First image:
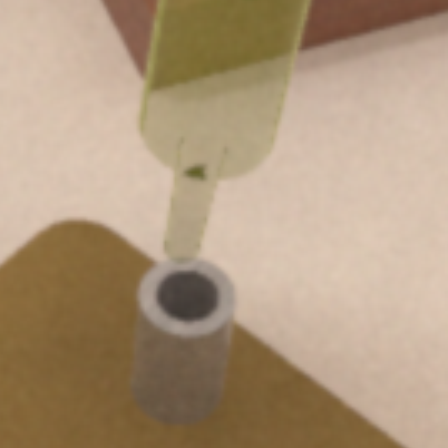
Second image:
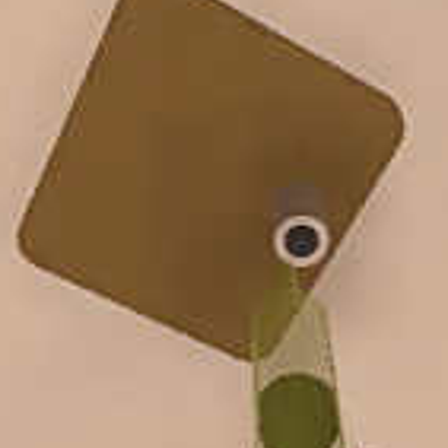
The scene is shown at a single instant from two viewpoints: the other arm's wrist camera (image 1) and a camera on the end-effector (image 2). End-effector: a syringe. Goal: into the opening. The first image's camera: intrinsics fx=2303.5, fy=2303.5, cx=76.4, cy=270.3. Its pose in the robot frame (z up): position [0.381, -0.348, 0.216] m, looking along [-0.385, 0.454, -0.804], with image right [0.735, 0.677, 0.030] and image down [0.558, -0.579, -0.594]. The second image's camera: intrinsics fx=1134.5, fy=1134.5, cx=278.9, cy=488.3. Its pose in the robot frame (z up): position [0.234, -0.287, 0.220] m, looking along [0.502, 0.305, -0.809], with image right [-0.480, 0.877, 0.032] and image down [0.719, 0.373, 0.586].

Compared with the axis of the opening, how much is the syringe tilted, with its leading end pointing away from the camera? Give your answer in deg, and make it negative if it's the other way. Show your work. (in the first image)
If it were straight, the syringe would be seen about 37° from end-on
It's seen about 37° from end-on
Its tail end leans 37 - 37 = 0°
=> 0

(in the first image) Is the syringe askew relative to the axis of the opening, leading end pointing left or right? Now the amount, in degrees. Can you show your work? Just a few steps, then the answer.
Leading end at (181, 249)
30 mm back along its center line: (225, 37)
If it were straight, that would be at (204, 34)
The difference has a component of 20.8 px right
At about 11.9 px/mm, that's 20.8 / 11.9 = 1.7 mm
Its tail end leans asin(1.7 / 30) = 3° that way, so its leading end points left
=> left, 3°

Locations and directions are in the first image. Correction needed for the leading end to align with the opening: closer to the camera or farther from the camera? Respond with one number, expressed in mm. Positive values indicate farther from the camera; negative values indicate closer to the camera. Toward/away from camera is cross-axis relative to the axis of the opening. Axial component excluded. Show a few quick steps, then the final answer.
The first image: leading end at (181, 249), opening at (187, 295)
The second image: leading end at (284, 266), opening at (301, 241)
Let g be the gap along the axis, d the offset away from the first image's camera, and s the offset to the right in the first image
s ≈ -1.1 mm
In the first image it looks 4.3 mm out along the axis: 0.59 g + 0.81 d = 4.3
In the second image it looks -3.4 mm across the axis (right is positive): 1.0 d = -3.4
Solving: g = 12.0 mm, d = -3.4 mm
=> +3.4

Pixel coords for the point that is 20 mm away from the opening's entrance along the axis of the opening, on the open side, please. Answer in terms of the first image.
(202, 169)

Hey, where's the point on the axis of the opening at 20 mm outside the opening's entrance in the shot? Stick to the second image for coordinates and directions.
(307, 291)

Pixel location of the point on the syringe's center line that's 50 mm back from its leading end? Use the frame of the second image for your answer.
(299, 444)

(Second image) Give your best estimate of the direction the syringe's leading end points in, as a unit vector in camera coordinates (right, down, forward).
[-0.04, -0.63, 0.77]

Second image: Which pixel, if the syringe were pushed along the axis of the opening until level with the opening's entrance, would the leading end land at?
(281, 238)

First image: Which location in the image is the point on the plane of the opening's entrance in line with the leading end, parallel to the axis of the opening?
(173, 322)
